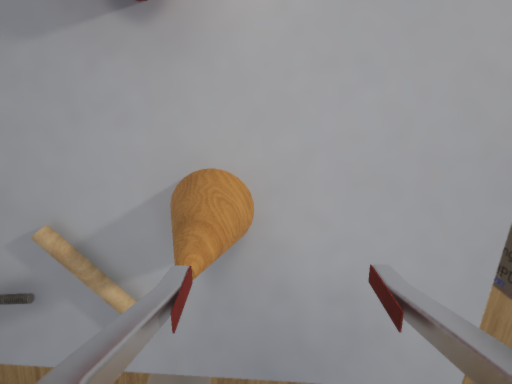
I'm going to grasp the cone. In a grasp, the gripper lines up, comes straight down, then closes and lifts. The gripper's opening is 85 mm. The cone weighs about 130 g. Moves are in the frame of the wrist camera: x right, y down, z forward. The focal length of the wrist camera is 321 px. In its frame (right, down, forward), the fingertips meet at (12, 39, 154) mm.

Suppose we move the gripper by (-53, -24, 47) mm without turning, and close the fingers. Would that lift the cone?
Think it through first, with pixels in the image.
Open fingertips: (122, 216) and (257, 215)
Their height above the table: 96 mm
Way in: clear.
Between the pads: nothing. They close 13 mm to the side of it.
Answer: No
